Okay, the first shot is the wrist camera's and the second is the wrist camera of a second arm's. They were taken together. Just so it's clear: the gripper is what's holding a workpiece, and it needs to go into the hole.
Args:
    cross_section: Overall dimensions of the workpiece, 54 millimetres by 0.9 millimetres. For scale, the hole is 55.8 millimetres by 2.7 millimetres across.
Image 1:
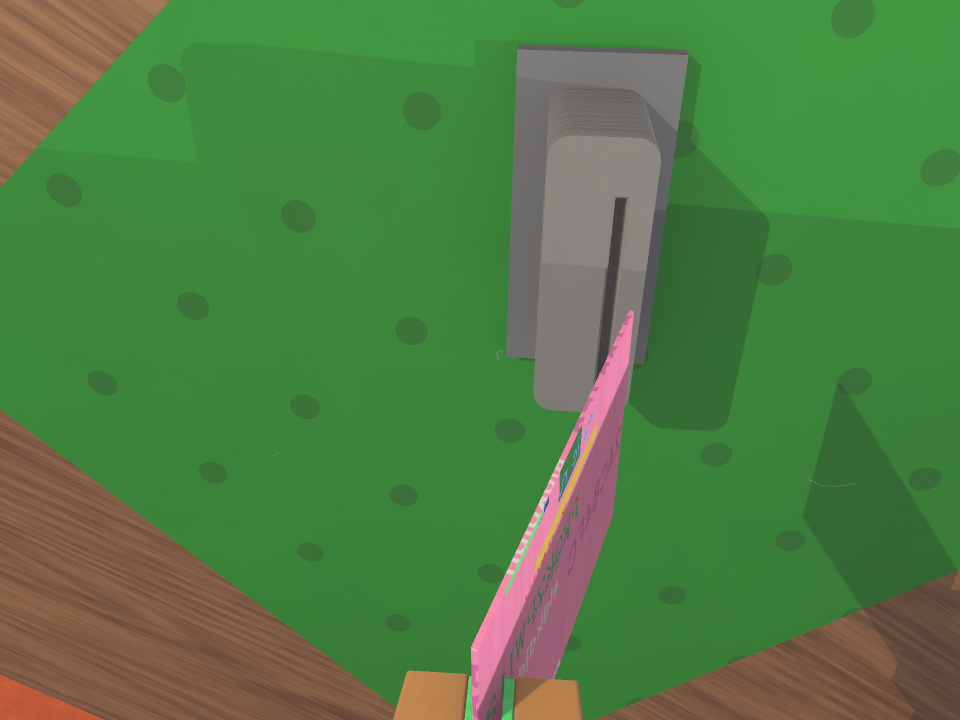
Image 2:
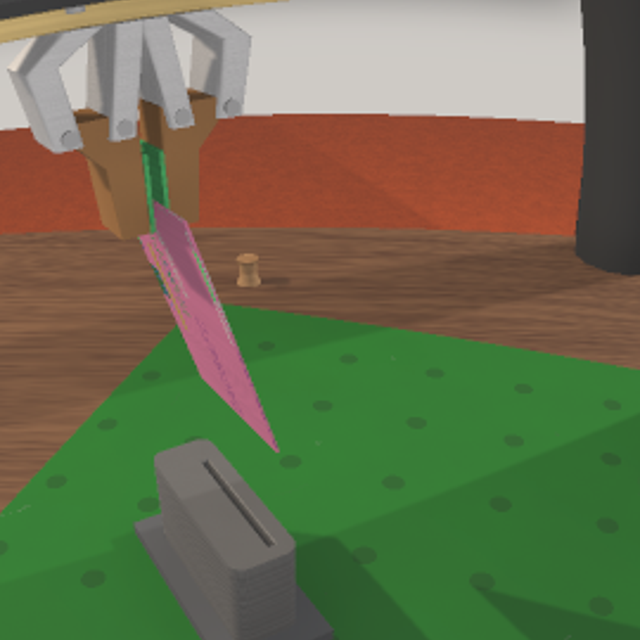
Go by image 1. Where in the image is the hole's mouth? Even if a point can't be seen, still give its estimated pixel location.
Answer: (609,302)

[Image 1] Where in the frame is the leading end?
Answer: (620,420)

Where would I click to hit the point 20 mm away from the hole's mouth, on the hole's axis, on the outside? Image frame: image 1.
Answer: (614,344)

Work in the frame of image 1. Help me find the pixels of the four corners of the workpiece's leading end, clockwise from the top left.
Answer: (629,315), (633,316), (613,509), (609,508)

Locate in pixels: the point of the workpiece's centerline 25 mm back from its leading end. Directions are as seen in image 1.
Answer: (591,494)

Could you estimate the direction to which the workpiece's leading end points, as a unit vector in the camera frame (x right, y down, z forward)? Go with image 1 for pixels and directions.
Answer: [0.36, -0.51, 0.78]

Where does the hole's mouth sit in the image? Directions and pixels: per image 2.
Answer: (236,500)

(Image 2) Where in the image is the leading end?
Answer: (238,412)

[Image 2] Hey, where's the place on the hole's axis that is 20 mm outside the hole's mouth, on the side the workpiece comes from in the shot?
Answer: (233,457)

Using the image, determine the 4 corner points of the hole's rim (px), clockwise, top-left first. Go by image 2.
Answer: (201,461), (207,459), (275,543), (268,545)

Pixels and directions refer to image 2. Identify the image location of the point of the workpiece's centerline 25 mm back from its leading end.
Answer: (214,356)

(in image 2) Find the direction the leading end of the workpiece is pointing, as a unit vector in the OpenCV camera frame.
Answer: [0.34, 0.70, 0.63]

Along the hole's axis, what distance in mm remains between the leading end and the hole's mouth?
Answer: 42.2 mm

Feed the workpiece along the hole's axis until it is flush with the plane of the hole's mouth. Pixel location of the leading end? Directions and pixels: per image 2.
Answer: (244,507)

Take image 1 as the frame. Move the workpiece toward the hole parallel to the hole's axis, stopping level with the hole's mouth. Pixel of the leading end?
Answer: (610,320)

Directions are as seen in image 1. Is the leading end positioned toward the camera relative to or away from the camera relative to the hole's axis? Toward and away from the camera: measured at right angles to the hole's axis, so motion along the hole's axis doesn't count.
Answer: away

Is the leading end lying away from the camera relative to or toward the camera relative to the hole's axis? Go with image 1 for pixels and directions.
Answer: away

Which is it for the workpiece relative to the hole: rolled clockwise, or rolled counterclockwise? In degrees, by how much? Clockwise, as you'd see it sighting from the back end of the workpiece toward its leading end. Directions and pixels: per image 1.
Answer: counterclockwise, 1°

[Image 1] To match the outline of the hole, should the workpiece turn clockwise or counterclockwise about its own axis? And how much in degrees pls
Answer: clockwise, 1°

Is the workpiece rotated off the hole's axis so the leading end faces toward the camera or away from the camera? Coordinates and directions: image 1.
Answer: away

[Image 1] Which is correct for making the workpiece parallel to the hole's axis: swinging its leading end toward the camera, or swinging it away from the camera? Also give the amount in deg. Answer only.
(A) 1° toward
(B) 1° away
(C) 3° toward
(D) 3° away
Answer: C

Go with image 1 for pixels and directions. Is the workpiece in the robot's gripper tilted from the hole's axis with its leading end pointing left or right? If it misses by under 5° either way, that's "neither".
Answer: right

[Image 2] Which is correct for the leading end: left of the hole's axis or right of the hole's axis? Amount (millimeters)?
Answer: right, 2.8 mm

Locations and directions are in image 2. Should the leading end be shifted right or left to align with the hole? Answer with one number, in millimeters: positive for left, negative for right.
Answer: +2.8

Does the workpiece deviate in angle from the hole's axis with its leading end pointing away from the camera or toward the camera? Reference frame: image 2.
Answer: away

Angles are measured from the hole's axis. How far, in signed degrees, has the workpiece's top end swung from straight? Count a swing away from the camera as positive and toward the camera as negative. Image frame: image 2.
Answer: -7°
